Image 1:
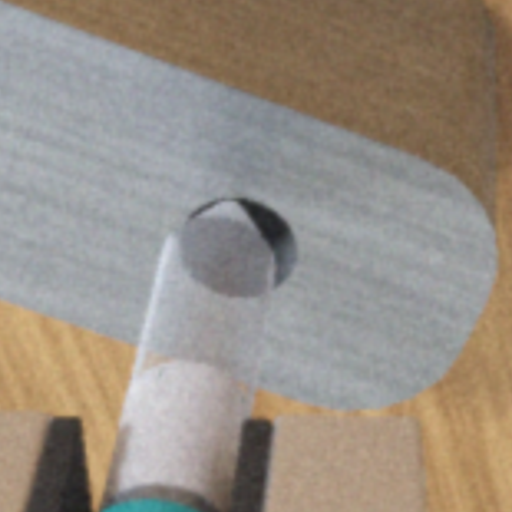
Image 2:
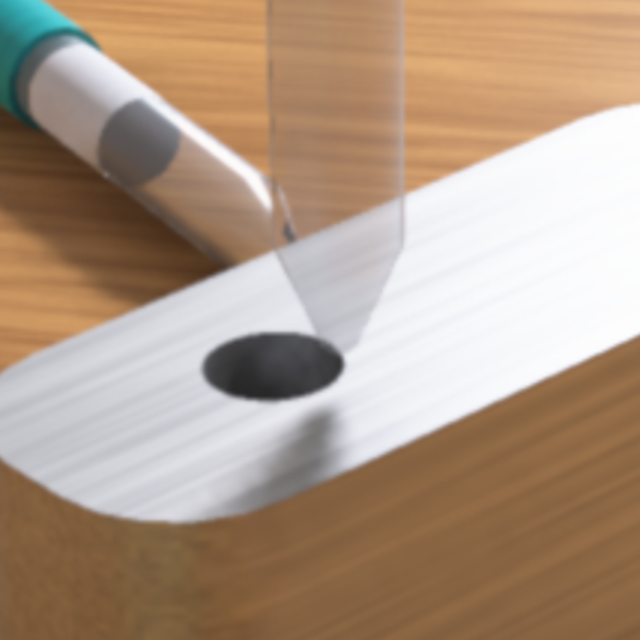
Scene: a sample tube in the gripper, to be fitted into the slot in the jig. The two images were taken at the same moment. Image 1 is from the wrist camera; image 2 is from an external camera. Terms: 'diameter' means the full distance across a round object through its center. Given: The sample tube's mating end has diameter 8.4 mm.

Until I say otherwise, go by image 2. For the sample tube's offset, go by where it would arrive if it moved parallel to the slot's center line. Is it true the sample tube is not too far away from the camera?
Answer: Yes
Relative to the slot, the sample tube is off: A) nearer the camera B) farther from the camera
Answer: A
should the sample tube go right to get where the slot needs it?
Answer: no
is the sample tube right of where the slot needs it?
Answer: yes
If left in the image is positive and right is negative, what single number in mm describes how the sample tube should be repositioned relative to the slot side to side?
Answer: +4.4 mm
